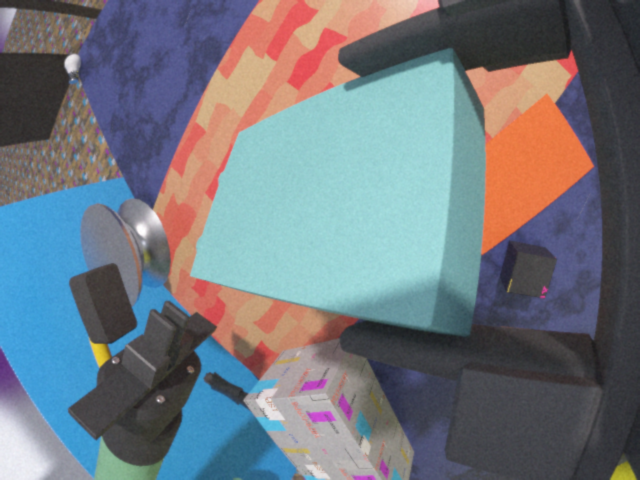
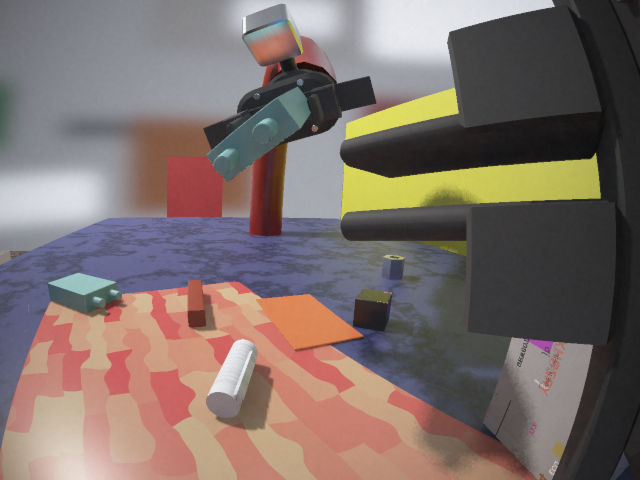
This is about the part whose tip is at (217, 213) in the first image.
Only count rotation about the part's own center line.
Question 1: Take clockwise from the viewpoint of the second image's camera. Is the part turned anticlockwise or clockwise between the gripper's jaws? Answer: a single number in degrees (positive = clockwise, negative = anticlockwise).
-19
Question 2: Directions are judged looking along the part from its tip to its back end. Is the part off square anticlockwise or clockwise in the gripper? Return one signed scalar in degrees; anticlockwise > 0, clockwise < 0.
19
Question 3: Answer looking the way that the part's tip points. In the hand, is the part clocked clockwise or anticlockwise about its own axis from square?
Clockwise
